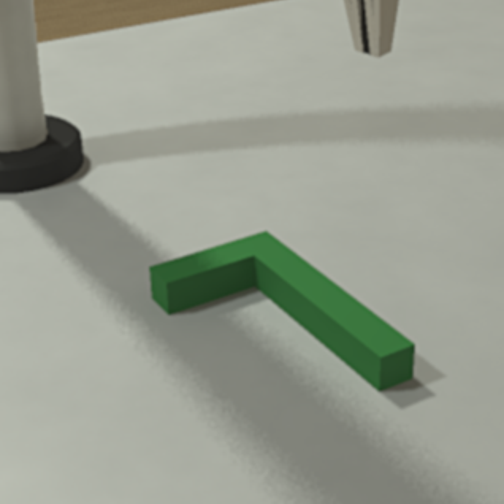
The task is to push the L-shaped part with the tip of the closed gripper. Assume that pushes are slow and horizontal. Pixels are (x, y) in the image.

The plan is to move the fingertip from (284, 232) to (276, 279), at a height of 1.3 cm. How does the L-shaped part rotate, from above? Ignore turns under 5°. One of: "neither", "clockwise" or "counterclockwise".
counterclockwise
